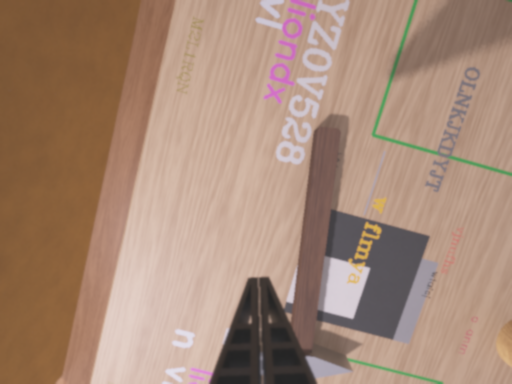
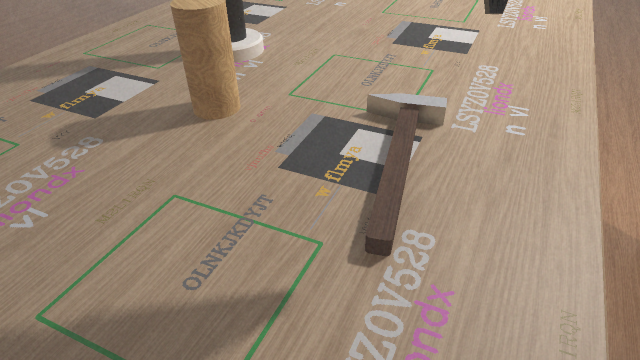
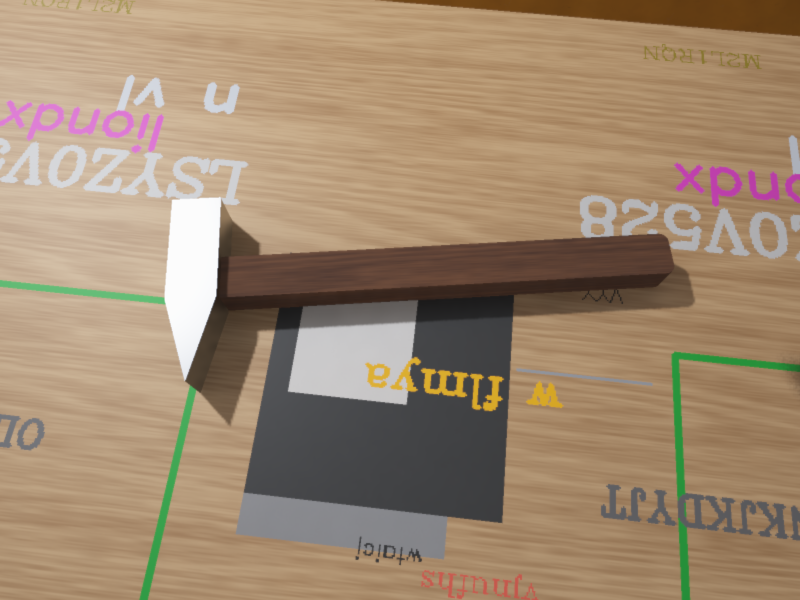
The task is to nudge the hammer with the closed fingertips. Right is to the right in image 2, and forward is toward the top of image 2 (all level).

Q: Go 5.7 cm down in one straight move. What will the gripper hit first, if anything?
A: Nothing
